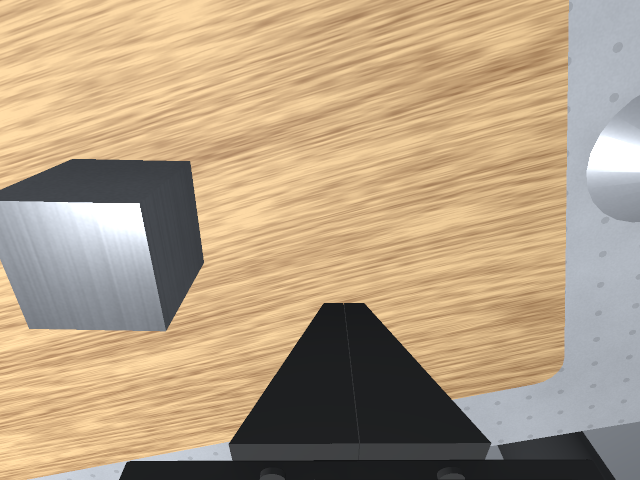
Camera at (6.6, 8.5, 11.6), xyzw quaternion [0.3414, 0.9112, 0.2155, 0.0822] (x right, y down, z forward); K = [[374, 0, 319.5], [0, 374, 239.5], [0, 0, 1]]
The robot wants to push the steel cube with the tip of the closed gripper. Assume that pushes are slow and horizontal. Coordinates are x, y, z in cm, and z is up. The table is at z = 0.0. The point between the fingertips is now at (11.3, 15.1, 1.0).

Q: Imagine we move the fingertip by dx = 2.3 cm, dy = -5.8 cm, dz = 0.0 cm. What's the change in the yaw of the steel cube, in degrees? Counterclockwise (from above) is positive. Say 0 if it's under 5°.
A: 0

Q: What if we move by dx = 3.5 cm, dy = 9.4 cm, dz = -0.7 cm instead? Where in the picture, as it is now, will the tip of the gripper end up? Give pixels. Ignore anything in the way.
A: (411, 459)

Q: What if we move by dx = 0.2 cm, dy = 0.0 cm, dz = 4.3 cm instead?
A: (346, 420)

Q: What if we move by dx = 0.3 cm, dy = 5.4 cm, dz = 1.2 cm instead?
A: (432, 421)
